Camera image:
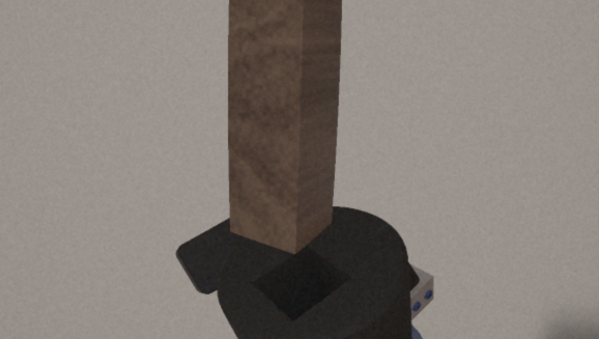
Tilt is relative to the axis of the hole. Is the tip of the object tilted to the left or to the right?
The tip is tilted to the left.
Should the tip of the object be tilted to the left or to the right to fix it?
The tip should be tilted to the right.
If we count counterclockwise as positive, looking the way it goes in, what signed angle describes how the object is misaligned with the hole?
23°
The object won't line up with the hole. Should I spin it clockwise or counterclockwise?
Spin it 23° clockwise.
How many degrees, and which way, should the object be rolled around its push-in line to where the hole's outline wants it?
23° clockwise.
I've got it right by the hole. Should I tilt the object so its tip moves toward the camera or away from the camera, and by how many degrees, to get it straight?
Tip away from the camera, 9°
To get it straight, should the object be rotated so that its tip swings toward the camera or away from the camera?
Away from the camera
